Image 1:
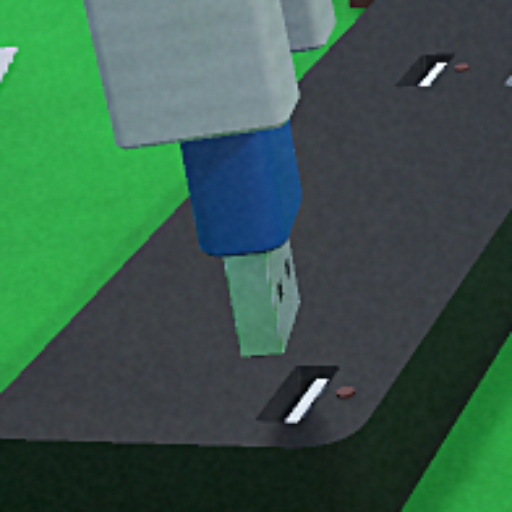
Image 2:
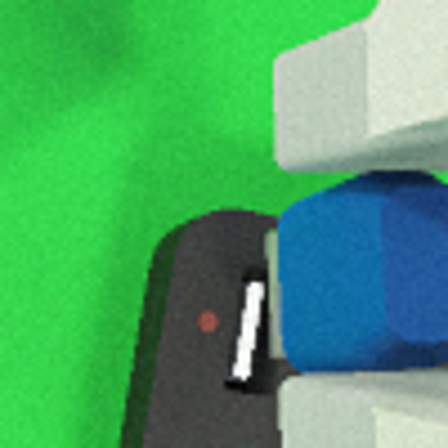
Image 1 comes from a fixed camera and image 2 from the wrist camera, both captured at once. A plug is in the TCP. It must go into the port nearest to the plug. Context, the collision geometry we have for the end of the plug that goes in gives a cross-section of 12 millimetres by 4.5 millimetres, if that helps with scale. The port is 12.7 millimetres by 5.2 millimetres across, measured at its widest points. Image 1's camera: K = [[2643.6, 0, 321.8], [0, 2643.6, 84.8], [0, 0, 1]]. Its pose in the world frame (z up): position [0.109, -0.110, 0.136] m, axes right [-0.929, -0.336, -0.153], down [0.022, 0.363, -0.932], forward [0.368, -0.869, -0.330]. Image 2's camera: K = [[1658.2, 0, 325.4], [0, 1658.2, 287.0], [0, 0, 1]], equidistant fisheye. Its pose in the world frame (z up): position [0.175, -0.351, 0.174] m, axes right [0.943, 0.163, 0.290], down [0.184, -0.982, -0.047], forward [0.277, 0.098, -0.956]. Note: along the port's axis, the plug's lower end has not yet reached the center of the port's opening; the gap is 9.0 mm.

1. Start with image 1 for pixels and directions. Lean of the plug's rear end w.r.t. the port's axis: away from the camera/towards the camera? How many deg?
1° towards

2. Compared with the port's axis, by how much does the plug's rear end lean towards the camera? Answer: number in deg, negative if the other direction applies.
1

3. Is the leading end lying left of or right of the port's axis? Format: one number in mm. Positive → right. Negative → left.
-2

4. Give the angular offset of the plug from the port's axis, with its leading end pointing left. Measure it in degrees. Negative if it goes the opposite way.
0

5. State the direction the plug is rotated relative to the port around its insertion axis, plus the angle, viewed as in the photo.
counterclockwise, 12°

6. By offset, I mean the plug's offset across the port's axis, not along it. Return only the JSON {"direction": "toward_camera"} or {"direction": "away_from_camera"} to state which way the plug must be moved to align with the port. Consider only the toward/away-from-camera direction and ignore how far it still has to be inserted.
{"direction": "away_from_camera"}
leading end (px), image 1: (271, 330)
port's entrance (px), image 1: (298, 393)
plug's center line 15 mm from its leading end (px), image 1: (247, 198)
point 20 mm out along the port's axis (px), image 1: (267, 220)
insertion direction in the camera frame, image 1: [0.15, 0.93, 0.33]
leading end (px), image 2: (291, 295)
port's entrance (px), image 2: (259, 331)
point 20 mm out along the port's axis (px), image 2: (316, 326)
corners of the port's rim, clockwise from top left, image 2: (245, 264), (294, 273), (273, 398), (223, 389)
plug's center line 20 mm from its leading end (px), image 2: (355, 280)
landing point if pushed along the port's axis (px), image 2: (267, 299)
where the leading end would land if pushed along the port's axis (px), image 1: (285, 407)

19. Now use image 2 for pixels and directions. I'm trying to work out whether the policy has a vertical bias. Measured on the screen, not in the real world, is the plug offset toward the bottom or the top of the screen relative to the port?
Top

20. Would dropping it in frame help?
Yes
